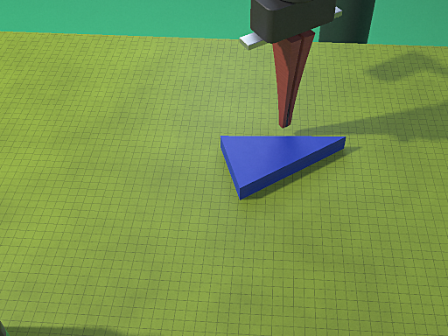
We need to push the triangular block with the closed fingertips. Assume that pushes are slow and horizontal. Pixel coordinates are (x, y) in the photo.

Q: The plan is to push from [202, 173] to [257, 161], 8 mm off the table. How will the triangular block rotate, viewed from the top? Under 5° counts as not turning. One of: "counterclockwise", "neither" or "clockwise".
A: neither
